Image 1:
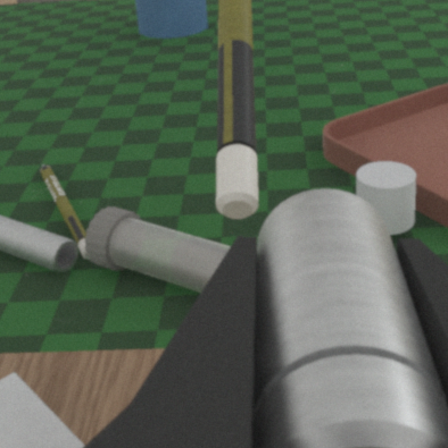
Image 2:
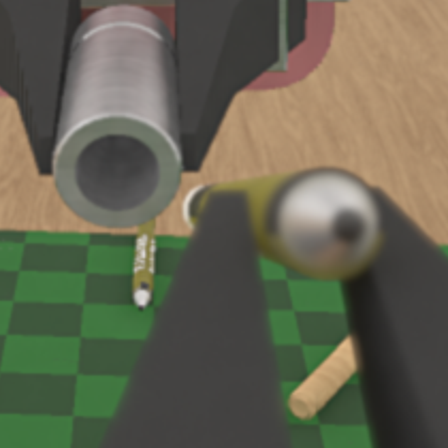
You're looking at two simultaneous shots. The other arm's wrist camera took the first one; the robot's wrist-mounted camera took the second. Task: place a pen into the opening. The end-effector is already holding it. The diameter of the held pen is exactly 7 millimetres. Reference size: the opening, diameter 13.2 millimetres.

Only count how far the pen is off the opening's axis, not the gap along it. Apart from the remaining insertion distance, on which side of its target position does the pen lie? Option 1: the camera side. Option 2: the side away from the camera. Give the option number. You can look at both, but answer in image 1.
1
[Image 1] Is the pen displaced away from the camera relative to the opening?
No
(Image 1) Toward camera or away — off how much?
0.8 mm toward the camera.
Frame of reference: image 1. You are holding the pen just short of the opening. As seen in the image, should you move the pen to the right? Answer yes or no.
Yes
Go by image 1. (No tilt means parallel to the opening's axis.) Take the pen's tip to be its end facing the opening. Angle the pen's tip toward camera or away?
toward
